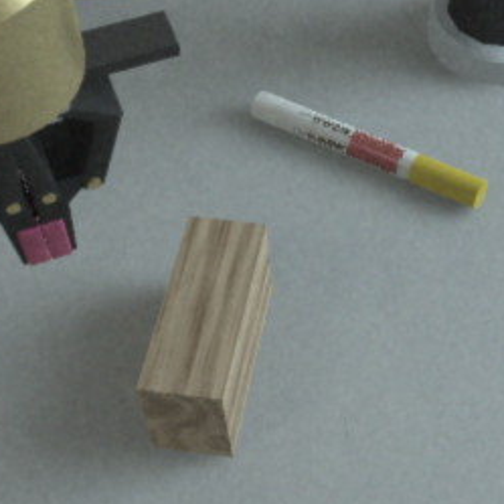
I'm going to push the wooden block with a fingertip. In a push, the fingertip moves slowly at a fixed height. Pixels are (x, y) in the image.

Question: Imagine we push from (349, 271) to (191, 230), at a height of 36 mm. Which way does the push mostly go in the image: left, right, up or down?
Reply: left

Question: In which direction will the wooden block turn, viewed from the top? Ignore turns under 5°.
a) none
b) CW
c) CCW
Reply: c
